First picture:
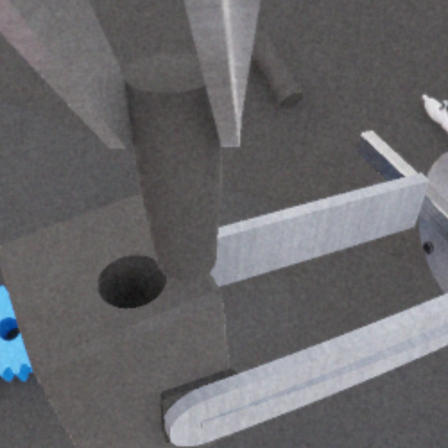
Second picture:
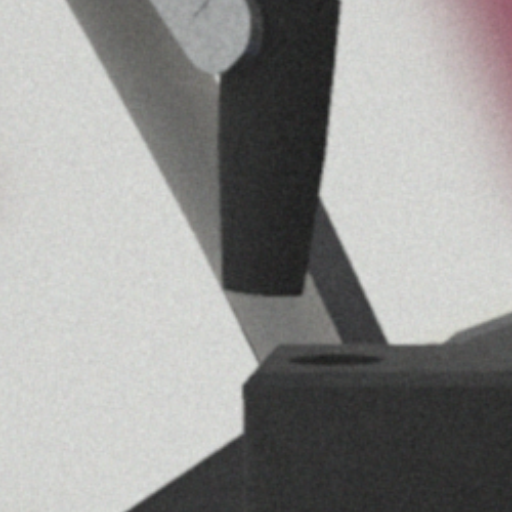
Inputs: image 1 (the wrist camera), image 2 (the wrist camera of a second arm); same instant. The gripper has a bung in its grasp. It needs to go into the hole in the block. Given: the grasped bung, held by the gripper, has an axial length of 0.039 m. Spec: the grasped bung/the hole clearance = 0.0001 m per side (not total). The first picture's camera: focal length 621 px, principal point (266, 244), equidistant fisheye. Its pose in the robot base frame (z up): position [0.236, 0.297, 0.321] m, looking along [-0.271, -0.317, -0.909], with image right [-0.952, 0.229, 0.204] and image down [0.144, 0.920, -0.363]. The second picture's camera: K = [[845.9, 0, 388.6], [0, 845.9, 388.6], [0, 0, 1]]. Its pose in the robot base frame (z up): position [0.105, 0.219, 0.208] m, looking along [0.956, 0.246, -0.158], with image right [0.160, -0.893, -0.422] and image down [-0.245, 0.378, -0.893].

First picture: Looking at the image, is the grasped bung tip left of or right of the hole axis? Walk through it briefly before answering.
Tip at (186, 260), hole at (131, 280)
Gap along the axis ≈ 10.9 mm
Pushed straight in, it lands at (192, 296)
Its miss has a component of 56.3 px right
Scale that way ≈ 4.79 px/mm
Offset = 56.3 / 4.79 = 11.8 mm
Answer: right
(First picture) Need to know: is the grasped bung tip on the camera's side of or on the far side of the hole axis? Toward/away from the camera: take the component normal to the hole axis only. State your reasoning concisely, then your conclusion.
The first picture: tip at (186, 260), hole at (131, 280)
The second picture: tip at (263, 291), hole at (335, 359)
Let g be the gap along the axis, d the offset away from the first picture's camera, and s the offset to the right in the first picture
s ≈ 11.7 mm
In the first picture it looks 1.3 mm out along the axis: 0.67 g + 0.74 d - 0.05 s = 1.3
In the second picture it looks 9.7 mm out along the axis: 0.99 g - 0.03 d - 0.11 s = 9.7
Solving: g = 10.9 mm, d = -7.3 mm
Answer: camera's side
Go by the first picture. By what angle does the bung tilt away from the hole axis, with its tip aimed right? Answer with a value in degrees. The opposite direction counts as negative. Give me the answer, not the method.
-3
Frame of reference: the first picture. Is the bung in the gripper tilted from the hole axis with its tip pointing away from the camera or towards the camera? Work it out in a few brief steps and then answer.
If it were straight, the bung would be seen about 43° from end-on
It's seen about 50° from end-on
Its tail end leans 50 - 43 = 7° away from the camera, so its tip points towards the camera
Answer: towards
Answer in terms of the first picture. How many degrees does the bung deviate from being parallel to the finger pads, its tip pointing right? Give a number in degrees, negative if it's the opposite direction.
-1
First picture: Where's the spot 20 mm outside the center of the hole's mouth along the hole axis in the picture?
(115, 211)
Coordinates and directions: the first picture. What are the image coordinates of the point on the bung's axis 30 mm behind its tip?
(176, 120)
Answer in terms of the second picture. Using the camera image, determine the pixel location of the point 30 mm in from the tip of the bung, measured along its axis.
(277, 65)
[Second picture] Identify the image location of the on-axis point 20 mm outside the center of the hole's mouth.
(334, 227)
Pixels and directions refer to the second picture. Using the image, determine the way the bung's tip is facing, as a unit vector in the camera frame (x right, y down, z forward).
[-0.10, 0.97, 0.22]
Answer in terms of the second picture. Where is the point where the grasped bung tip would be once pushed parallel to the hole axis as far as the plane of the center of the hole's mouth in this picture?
(264, 368)
